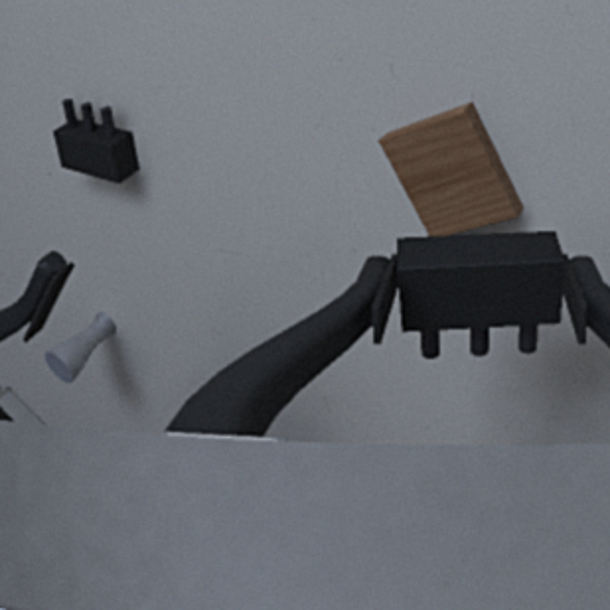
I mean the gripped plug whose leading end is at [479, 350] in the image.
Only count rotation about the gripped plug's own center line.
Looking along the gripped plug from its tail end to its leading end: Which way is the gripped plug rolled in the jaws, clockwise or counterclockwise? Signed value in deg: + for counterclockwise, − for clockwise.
4.9
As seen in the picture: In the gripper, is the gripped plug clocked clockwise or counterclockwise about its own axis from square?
Counterclockwise
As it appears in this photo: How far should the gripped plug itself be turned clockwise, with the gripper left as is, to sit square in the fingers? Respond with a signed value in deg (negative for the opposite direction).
4.9
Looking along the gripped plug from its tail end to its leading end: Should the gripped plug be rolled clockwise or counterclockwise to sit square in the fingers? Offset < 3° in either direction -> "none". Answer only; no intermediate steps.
Clockwise
